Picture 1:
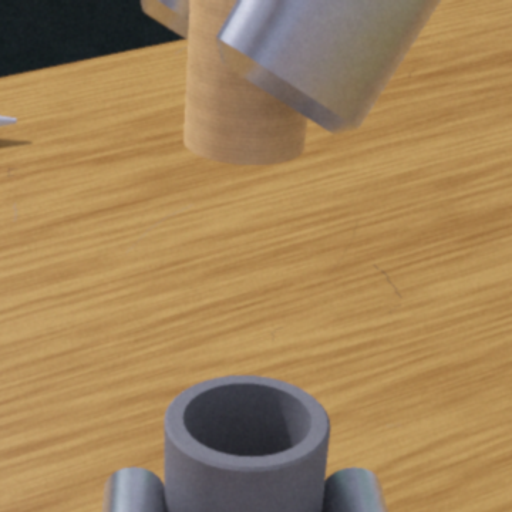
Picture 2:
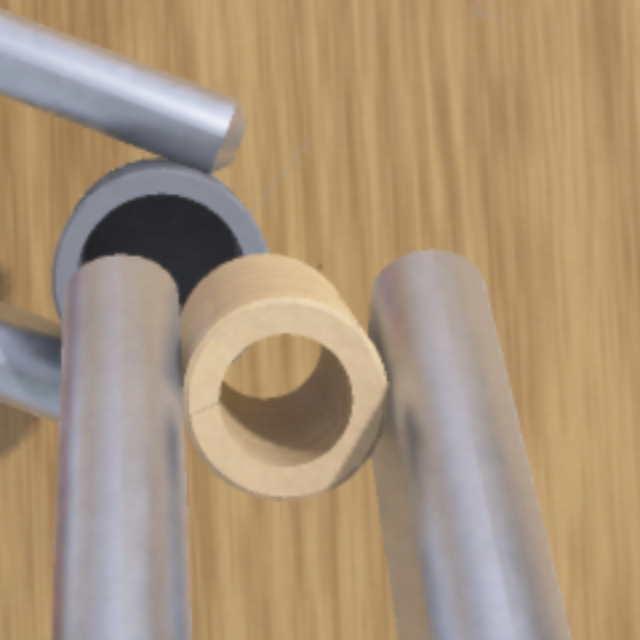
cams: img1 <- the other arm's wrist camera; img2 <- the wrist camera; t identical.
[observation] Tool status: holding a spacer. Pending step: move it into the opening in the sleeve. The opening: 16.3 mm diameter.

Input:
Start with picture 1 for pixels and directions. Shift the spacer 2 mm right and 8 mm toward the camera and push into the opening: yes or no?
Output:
No. Swing the spacer's tail end 2° left, pivoting on its tip. Then make that move, and slide it straight in.
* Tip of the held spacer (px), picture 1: (244, 143)
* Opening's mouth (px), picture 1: (247, 418)
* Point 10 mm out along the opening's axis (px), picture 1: (250, 350)
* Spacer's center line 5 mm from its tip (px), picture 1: (247, 99)
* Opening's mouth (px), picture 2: (161, 279)
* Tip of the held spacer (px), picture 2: (264, 341)
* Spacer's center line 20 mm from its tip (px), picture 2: (283, 392)
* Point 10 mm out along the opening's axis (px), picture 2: (163, 290)
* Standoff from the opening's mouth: 33 mm
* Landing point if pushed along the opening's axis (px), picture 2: (242, 295)
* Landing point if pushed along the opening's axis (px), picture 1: (234, 384)
